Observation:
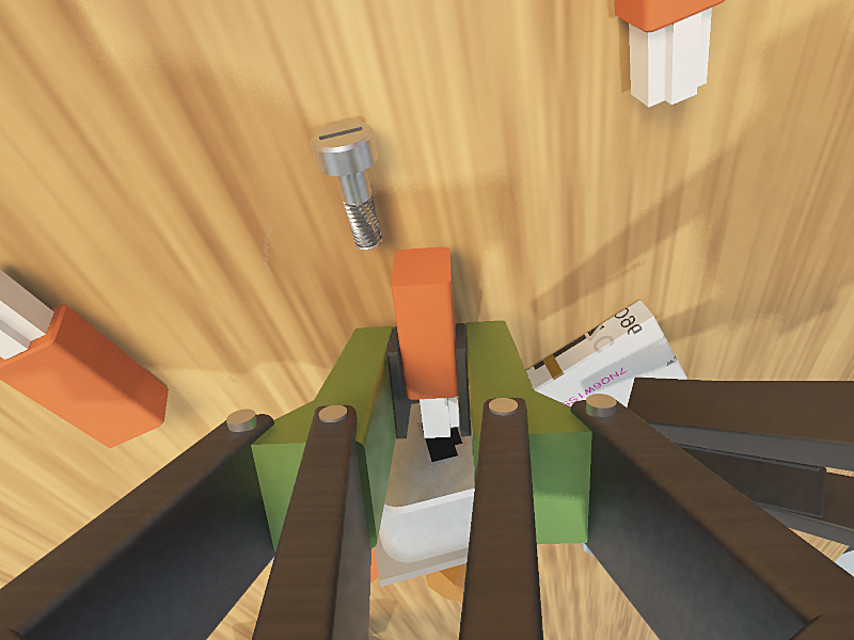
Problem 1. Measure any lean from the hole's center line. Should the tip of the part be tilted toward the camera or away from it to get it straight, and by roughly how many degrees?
Away from the camera, 8°
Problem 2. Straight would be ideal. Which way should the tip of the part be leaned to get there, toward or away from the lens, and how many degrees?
Away from the lens, 8°
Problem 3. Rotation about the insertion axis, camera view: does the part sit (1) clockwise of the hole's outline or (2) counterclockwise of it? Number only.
1
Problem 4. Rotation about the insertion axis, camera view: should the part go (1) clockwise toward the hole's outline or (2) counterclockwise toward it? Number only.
2
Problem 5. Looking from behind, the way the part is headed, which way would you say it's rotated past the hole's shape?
Clockwise.
